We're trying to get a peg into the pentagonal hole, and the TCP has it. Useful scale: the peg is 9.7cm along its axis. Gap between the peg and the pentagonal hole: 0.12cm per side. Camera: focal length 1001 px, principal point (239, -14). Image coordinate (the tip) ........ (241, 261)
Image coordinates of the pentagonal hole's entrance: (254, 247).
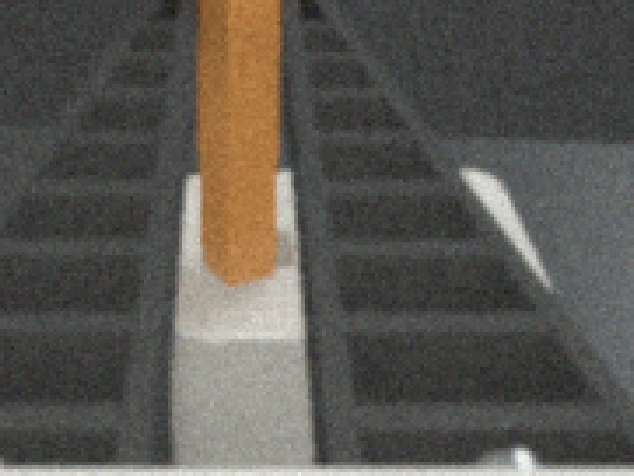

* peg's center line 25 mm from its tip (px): (241, 156)
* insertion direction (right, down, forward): [0.00, 0.92, 0.39]
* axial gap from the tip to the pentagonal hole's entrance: 1.5 mm
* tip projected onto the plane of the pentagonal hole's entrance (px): (241, 267)
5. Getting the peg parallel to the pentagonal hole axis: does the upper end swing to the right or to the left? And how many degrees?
0 deg
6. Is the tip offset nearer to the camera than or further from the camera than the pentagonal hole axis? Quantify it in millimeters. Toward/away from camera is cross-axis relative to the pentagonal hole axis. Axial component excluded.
6.5 mm nearer
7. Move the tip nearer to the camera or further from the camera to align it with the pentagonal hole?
further
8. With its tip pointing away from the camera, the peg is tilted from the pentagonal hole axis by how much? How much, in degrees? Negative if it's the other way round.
0
